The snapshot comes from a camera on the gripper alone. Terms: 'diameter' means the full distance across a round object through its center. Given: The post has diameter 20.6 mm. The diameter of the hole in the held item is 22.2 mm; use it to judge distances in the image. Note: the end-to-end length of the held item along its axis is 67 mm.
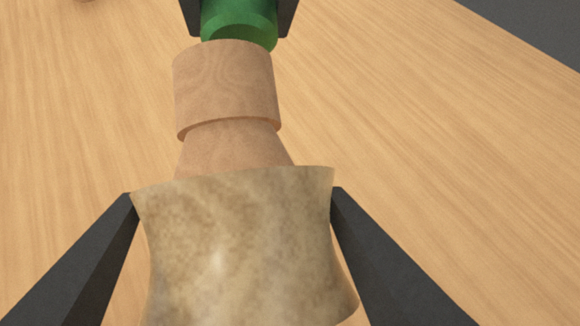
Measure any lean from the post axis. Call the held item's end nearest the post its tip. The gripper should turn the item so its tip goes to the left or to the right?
So the tip goes to the right.
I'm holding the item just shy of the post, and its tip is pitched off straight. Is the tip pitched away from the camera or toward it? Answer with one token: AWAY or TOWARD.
TOWARD
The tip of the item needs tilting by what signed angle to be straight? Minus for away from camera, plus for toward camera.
-7.8°
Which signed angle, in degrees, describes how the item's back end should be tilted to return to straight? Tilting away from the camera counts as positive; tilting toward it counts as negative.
-7.8°
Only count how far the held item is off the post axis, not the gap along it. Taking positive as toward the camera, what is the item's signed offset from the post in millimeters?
+1 mm
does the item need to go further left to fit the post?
no
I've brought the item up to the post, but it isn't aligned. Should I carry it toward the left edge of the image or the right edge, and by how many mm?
The right edge, 4 mm
